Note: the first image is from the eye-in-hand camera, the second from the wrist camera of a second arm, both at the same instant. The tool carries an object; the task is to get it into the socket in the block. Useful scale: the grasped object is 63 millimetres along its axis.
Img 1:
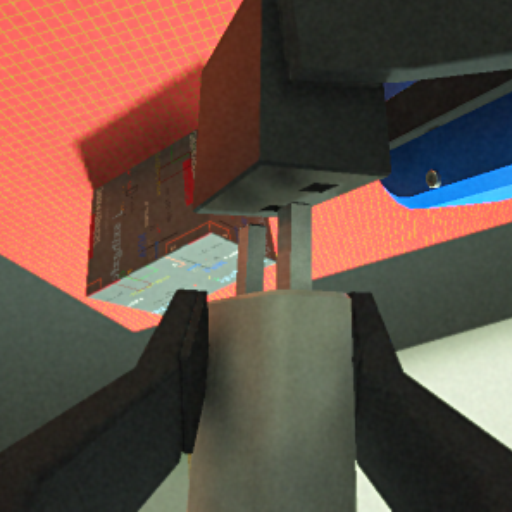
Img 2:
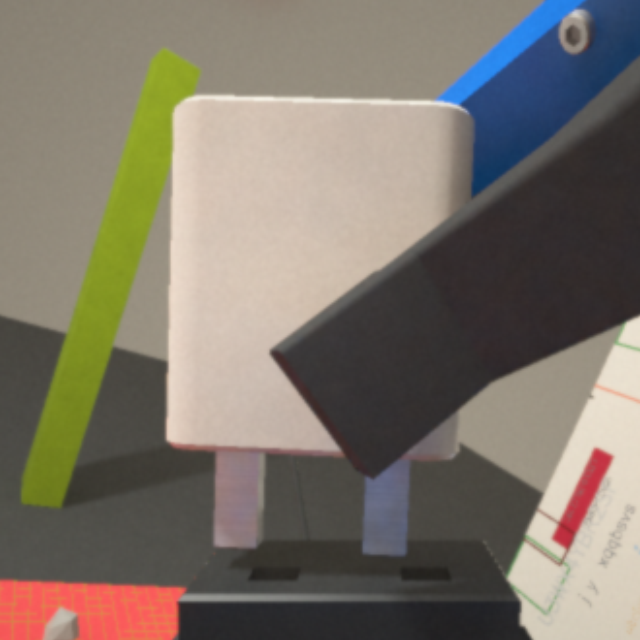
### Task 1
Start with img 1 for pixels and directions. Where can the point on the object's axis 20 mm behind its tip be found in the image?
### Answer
(267,324)

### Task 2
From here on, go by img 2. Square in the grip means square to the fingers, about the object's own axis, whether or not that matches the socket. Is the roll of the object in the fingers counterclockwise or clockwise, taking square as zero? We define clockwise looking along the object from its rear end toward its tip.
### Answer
clockwise

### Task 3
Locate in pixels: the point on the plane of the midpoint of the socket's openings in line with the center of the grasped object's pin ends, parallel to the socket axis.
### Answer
(311,567)

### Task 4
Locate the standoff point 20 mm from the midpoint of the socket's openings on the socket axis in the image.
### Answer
(349,438)

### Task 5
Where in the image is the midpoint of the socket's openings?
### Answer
(350,573)

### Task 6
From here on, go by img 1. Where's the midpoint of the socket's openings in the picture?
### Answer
(294,199)

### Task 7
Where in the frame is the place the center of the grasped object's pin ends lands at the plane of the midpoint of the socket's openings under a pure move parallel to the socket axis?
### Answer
(271,203)

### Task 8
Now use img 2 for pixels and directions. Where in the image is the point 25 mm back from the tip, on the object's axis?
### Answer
(316,384)

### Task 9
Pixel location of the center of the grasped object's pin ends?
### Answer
(310,550)

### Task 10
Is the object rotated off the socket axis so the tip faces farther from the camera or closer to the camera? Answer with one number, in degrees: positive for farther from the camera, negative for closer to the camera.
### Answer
-2

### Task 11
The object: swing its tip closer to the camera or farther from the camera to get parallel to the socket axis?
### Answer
farther

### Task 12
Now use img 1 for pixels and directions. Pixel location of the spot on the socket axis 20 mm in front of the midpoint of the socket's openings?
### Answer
(295,309)

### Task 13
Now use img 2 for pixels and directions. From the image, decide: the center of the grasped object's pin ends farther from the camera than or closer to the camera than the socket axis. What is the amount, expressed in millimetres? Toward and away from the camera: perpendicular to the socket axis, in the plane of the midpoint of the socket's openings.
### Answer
3.0 mm farther

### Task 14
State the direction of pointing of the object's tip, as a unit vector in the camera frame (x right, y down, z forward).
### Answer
[-0.04, 1.00, 0.05]

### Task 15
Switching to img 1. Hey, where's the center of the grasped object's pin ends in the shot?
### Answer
(271,216)

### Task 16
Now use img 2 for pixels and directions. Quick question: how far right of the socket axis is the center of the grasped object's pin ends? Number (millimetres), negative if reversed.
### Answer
-5.8

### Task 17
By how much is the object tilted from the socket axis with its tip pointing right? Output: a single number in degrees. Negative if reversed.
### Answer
-3

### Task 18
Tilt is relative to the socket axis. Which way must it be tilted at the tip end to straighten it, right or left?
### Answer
right

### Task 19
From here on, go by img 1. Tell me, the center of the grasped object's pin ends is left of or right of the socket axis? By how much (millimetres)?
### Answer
4.6 mm left

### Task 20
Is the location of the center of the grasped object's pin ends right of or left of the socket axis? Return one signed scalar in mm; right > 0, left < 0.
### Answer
-4.6
